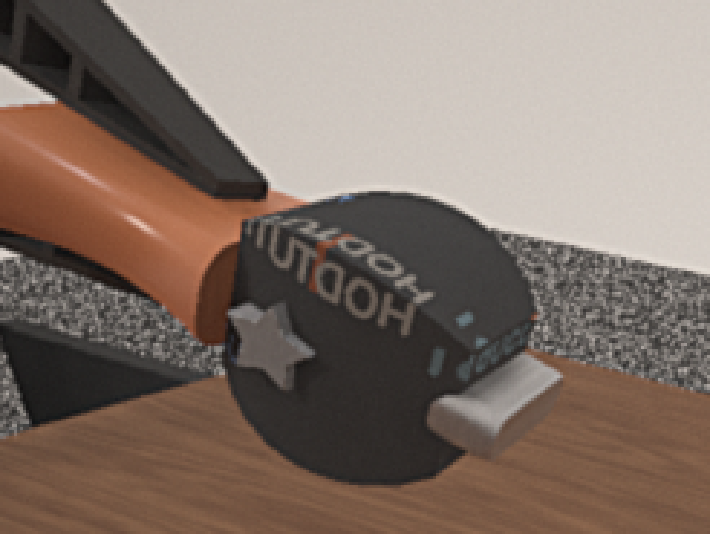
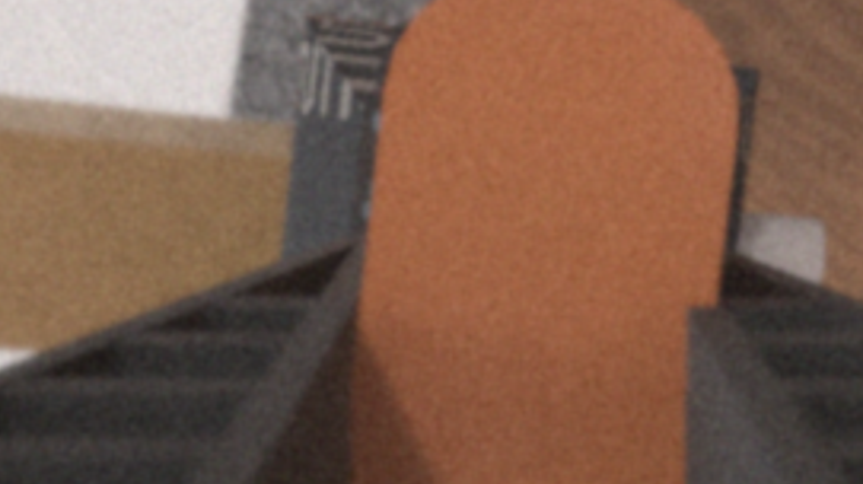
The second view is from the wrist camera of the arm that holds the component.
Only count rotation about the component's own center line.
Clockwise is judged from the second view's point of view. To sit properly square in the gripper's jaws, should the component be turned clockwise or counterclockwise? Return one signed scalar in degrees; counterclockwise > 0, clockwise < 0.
7
